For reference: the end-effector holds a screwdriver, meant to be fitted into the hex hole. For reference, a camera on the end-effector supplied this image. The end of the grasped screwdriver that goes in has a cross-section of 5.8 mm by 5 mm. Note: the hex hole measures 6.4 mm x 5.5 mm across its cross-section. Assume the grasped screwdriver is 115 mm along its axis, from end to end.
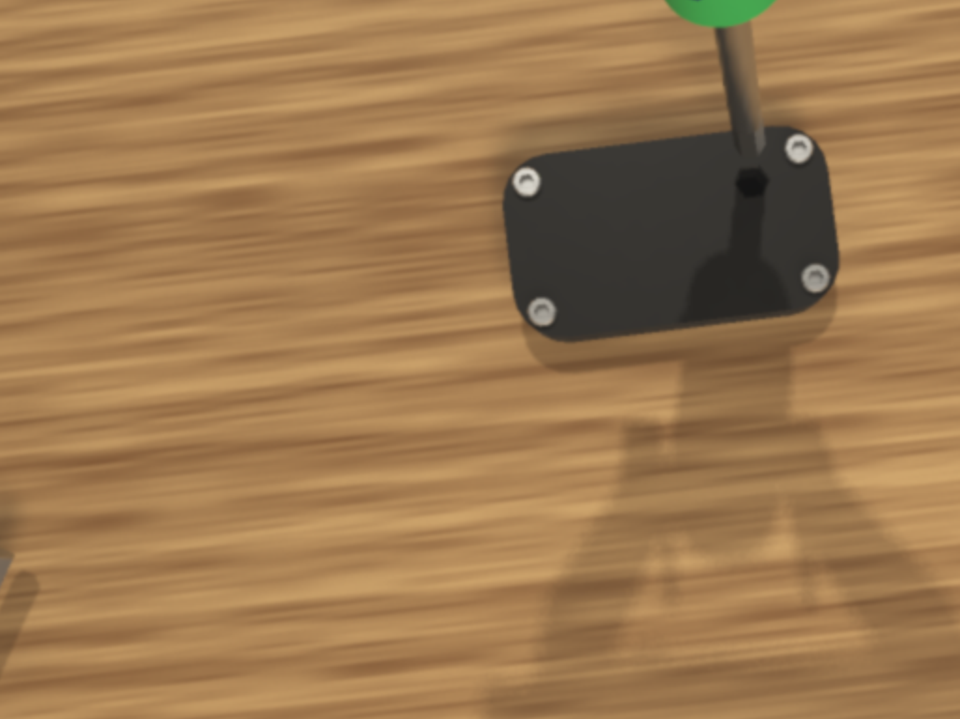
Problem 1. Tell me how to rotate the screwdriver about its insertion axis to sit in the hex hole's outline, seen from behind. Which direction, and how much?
Counterclockwise, 7 degrees
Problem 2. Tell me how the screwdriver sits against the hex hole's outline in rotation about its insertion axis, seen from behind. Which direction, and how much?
Clockwise, 7 degrees
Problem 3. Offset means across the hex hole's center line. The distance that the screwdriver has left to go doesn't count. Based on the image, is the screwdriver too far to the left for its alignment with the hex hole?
Yes
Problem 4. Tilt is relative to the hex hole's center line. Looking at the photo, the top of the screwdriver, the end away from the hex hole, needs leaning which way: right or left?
right
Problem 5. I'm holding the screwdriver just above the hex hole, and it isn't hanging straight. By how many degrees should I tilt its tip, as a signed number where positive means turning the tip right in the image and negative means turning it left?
-11°
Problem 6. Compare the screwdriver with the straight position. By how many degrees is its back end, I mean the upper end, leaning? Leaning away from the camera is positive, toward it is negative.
+7°
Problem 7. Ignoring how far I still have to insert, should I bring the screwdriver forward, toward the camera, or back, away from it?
I should bring it forward.
